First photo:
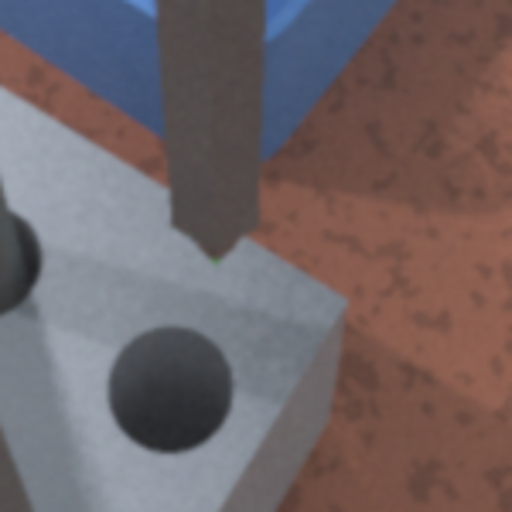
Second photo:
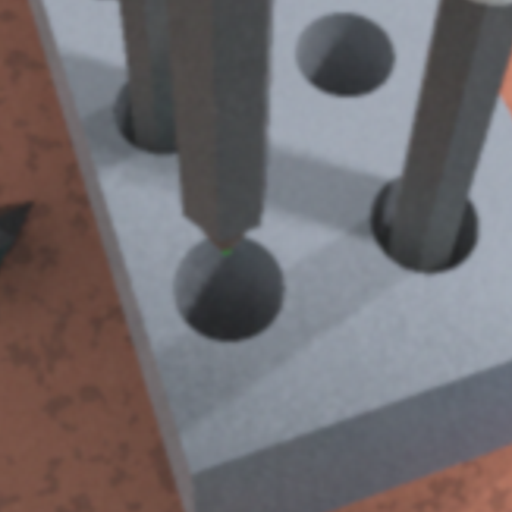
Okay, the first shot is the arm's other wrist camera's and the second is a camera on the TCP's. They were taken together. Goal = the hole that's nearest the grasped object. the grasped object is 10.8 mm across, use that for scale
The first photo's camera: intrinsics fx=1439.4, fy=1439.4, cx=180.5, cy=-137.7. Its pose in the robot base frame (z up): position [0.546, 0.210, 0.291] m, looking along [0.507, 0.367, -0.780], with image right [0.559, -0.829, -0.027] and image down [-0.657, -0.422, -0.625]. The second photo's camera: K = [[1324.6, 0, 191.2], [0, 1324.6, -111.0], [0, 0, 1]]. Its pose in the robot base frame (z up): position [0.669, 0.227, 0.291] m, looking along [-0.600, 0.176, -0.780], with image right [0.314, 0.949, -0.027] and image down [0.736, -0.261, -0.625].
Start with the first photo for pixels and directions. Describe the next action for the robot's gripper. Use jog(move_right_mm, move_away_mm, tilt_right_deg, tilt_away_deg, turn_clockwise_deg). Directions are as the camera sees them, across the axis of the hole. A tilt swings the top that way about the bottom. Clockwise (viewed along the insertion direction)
jog(-6.5, -4.1, 0, 0, 0)
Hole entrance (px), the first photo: (170,388)
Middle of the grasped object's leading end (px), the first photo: (216,259)
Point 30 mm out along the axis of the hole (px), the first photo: (162,299)
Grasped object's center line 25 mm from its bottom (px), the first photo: (214,160)
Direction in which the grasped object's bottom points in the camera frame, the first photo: [0.03, 0.62, 0.78]
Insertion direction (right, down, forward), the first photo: [0.03, 0.62, 0.78]
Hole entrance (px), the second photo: (228,287)
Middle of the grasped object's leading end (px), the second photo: (225,250)
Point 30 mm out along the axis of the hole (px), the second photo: (227,197)
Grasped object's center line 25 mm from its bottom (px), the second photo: (224,158)
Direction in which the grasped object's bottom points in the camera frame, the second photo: [0.03, 0.62, 0.78]
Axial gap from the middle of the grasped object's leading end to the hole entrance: 31 mm
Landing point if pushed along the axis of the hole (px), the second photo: (227,338)
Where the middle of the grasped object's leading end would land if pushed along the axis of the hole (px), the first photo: (218,354)
